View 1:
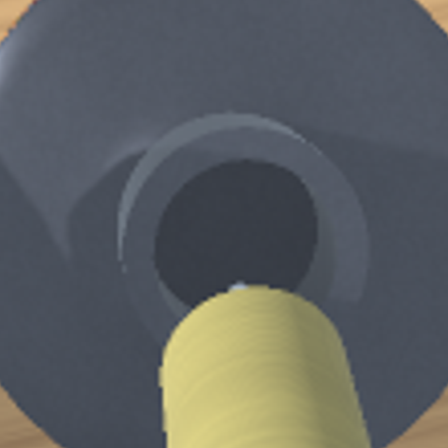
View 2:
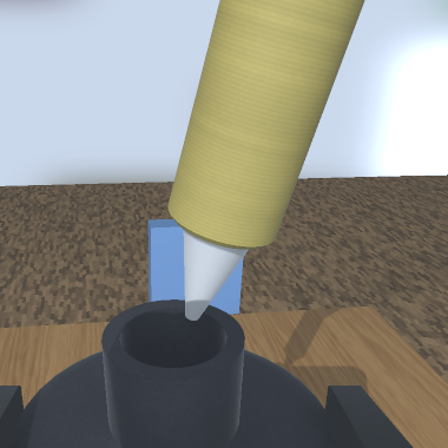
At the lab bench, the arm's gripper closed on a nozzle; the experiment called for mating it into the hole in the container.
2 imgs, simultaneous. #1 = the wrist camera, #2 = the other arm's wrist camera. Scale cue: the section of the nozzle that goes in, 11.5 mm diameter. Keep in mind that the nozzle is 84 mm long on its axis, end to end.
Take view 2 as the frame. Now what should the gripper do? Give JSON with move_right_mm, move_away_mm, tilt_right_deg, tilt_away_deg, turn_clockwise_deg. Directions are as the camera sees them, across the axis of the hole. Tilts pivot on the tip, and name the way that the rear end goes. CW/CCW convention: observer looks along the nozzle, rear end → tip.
{"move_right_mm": -3.1, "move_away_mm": 1.2, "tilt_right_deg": -14, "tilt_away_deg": 1, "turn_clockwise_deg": 0}
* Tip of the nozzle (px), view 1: (239, 295)
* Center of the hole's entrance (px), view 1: (246, 255)
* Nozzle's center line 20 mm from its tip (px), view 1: (256, 385)
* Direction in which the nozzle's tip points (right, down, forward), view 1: [-0.08, -0.57, 0.82]
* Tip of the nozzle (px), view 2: (191, 316)
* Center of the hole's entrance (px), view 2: (173, 335)
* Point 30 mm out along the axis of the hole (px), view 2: (172, 162)
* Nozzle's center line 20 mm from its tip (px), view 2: (226, 206)
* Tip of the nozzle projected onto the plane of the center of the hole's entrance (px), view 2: (191, 339)
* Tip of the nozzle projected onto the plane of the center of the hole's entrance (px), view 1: (235, 287)

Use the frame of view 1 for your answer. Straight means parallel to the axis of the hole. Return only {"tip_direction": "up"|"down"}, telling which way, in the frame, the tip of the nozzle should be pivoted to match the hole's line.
{"tip_direction": "down"}

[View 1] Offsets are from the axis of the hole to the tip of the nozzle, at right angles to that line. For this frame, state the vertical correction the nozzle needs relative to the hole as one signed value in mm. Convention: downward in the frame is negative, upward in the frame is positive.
+3 mm

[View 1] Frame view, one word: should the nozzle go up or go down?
up
